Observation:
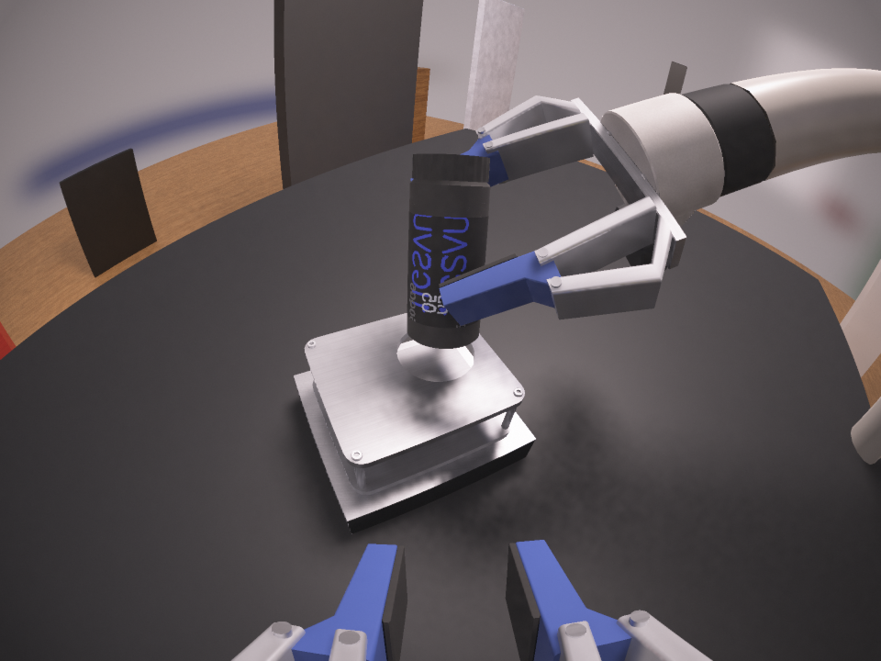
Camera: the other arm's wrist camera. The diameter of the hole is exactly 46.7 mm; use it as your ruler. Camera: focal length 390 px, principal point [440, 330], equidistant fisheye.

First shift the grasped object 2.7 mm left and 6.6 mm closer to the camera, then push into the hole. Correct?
Not yet. That move goes the wrong way. Swing the grasped object's top 4 degrees right and 19 degrees closer to the camera, pivoting on its bottom. Shift the grasped object 2.7 mm left and 6.6 mm farther from the camera. Then slide it straight in.
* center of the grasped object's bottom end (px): [442, 334]
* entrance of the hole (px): [436, 351]
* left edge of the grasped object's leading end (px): [410, 332]
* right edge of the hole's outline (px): [474, 356]
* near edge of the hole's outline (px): [432, 381]
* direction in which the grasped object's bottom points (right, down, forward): [-0.04, 0.92, 0.40]
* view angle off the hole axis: 44 degrees
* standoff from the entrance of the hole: 20.6 mm
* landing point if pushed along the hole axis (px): [439, 360]
